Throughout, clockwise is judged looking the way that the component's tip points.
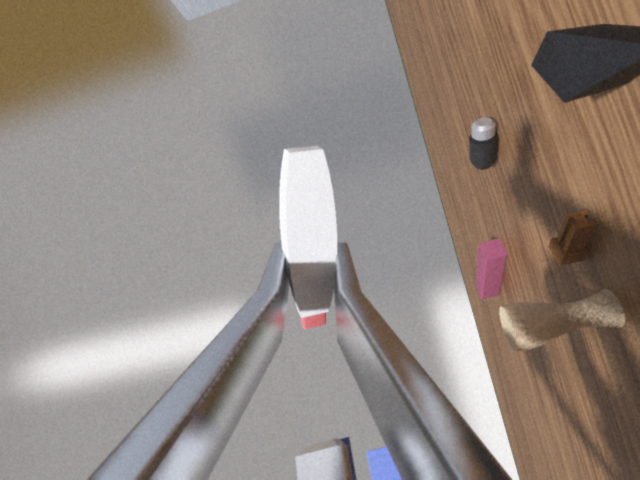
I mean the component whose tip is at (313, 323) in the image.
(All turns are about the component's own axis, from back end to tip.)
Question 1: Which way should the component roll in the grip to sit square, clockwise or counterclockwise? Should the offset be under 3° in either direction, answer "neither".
Clockwise
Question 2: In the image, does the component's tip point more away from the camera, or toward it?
Away
